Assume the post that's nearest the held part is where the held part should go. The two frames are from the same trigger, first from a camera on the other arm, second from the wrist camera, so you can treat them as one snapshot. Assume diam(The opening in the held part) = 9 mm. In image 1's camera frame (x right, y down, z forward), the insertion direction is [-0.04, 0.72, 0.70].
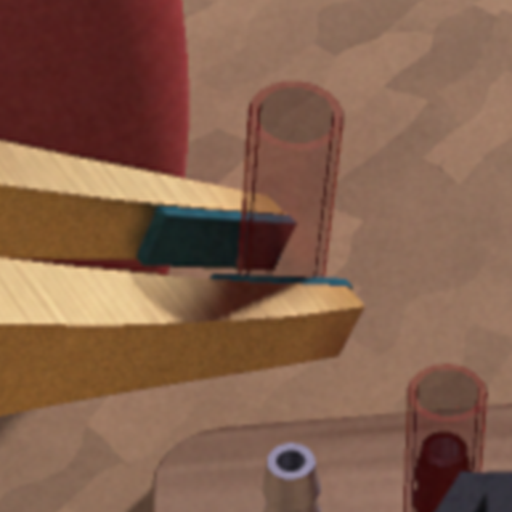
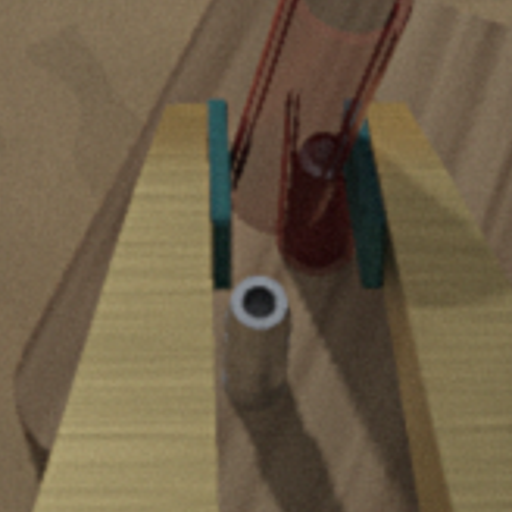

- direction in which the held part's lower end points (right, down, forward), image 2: [-0.14, 0.62, 0.78]
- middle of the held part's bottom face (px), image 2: [274, 187]
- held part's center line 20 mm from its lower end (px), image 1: [287, 205]
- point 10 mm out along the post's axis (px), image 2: [261, 265]
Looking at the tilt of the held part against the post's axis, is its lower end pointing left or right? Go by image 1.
left
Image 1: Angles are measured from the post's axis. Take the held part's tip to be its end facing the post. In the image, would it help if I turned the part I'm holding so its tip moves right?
Yes
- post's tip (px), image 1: [290, 460]
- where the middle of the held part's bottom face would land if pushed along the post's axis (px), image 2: [265, 315]
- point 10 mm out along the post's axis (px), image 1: [289, 413]
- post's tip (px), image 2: [259, 302]
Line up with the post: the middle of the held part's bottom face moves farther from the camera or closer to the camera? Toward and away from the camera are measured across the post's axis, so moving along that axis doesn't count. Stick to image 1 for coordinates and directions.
farther
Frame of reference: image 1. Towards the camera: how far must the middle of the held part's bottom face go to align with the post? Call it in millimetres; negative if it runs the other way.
-1
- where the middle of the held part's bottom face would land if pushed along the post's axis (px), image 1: [282, 468]
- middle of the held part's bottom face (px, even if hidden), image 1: [278, 306]
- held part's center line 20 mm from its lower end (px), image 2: [313, 87]
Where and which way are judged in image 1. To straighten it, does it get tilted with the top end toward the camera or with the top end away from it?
Top away
